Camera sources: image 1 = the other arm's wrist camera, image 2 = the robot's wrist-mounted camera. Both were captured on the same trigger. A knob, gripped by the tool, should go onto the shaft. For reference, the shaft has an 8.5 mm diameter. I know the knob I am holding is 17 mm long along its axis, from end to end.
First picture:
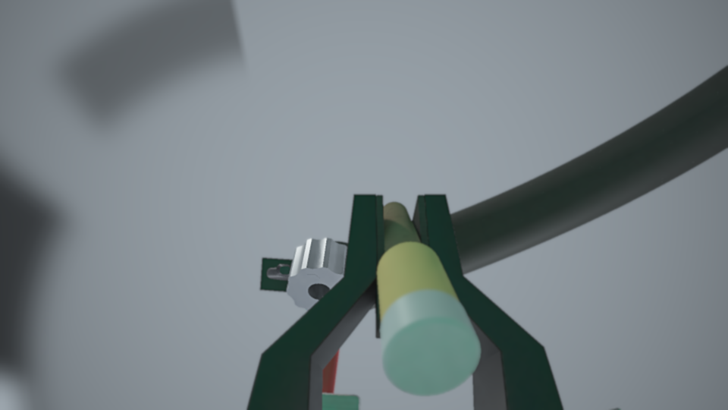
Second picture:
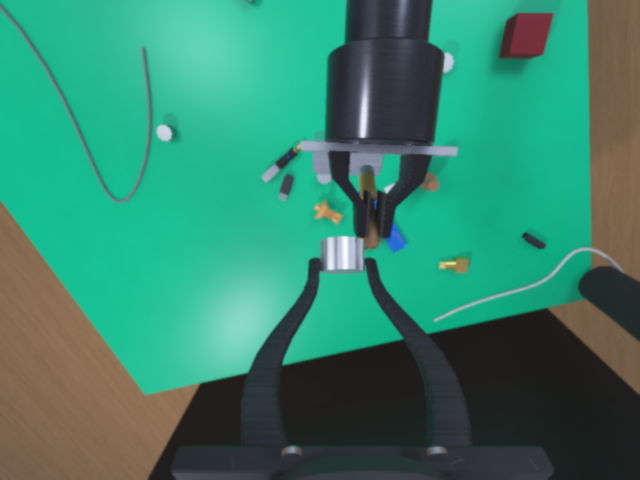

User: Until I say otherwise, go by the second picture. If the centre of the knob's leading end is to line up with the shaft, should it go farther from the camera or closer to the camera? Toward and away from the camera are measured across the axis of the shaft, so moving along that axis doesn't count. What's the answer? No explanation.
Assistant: Farther

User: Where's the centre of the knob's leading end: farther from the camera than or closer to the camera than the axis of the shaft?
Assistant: Closer

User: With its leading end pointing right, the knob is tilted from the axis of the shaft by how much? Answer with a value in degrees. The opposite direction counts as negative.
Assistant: 3

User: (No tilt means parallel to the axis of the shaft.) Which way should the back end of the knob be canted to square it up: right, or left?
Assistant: It should be canted right.

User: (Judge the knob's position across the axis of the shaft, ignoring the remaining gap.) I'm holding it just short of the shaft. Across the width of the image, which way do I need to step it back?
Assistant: To the right.

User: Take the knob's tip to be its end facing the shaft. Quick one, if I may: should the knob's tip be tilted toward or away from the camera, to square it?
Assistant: Away

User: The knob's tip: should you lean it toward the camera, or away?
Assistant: away
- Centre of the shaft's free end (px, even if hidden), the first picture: (393, 213)
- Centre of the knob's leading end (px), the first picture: (319, 291)
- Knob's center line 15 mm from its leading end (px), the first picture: (323, 265)
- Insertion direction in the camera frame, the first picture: [0.00, 0.24, -0.97]
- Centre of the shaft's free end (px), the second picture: (373, 247)
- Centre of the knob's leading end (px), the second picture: (342, 241)
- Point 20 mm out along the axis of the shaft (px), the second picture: (375, 274)
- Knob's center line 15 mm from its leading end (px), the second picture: (342, 268)
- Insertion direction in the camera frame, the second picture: [0.00, -0.86, 0.52]
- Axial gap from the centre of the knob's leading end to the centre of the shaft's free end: 16.7 mm
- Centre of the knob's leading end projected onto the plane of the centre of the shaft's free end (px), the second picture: (341, 217)
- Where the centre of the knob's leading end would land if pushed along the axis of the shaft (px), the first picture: (314, 313)

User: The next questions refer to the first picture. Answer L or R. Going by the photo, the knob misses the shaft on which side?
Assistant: L

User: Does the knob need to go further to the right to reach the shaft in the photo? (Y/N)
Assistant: Y
